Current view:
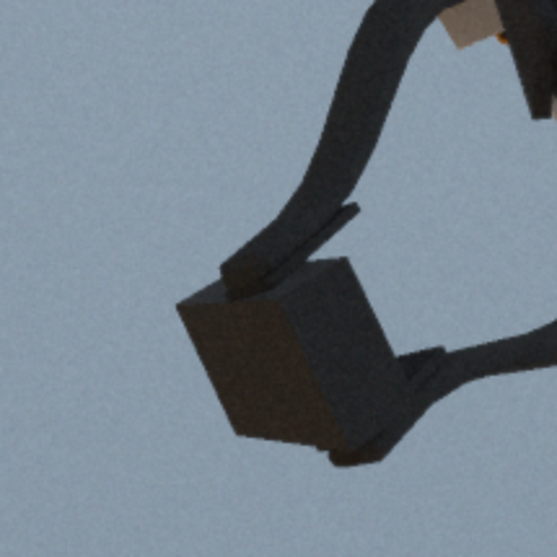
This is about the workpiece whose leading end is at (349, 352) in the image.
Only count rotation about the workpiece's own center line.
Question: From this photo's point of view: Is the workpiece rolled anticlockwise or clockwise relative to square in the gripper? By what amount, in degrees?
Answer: 6° clockwise
